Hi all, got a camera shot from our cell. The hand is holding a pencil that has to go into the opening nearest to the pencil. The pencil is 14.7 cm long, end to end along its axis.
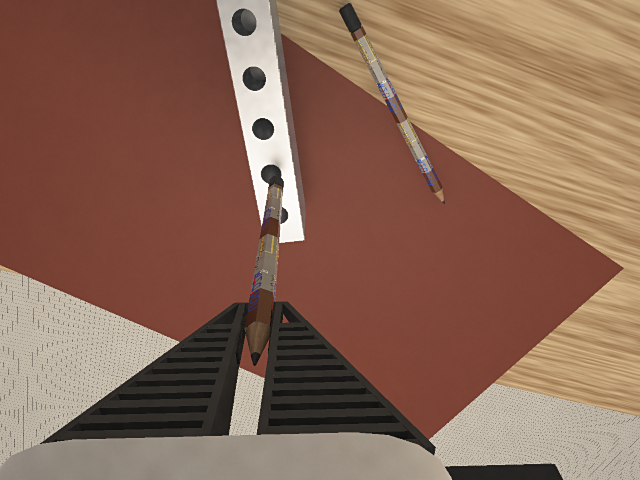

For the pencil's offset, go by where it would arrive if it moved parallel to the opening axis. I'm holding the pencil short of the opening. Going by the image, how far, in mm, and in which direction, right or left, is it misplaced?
4 mm, right
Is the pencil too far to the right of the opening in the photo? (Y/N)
Y
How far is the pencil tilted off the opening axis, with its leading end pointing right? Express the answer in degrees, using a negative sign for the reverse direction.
-0.8
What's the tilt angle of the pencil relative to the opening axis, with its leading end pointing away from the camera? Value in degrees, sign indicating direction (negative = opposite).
3.9
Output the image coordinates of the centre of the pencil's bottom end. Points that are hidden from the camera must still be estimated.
(276, 182)
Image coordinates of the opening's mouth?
(271, 174)
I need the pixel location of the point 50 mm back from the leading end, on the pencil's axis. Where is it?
(272, 216)
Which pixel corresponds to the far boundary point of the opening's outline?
(269, 184)
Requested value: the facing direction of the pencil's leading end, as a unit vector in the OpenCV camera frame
[-0.05, -0.43, 0.90]
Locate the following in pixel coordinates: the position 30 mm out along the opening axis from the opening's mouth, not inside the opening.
(266, 195)
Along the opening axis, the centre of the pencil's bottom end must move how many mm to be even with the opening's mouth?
12 mm
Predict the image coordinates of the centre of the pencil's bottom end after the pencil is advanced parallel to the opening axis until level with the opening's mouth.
(278, 174)
